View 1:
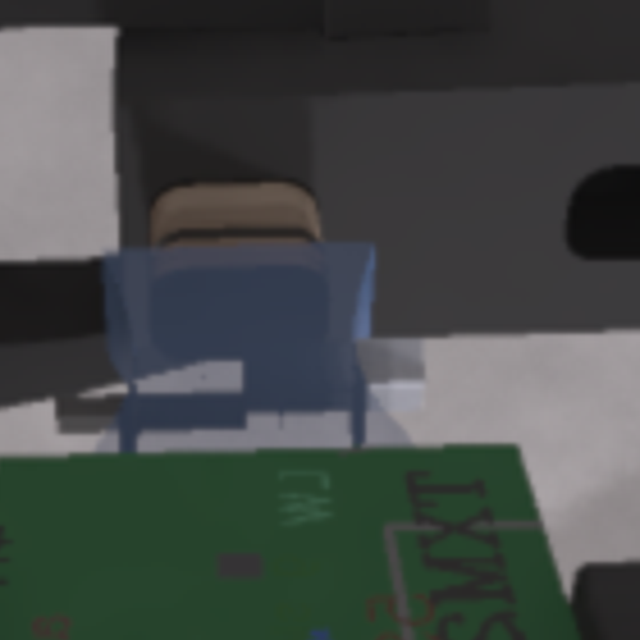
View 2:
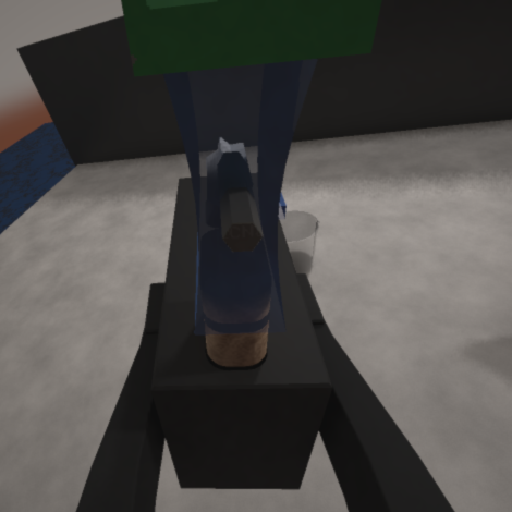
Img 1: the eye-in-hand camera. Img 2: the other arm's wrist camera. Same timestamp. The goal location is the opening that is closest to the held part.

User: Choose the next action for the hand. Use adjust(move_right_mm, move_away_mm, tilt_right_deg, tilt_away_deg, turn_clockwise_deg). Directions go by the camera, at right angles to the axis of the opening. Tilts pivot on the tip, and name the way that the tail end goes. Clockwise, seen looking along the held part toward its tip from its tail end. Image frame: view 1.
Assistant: adjust(0.0, 0.0, 0, 0, 0)
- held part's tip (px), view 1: (232, 228)
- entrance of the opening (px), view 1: (232, 227)
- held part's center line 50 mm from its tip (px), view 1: (250, 477)
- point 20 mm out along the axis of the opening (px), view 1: (239, 313)
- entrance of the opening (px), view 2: (234, 329)
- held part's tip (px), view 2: (234, 328)
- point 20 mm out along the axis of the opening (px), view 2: (233, 259)
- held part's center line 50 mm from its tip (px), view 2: (230, 81)
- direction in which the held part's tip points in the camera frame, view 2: [0.09, 0.77, 0.63]
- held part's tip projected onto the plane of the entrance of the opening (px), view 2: (234, 329)
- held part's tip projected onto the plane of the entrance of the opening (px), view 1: (232, 227)

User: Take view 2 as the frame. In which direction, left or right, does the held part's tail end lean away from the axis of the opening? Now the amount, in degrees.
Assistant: 0 degrees
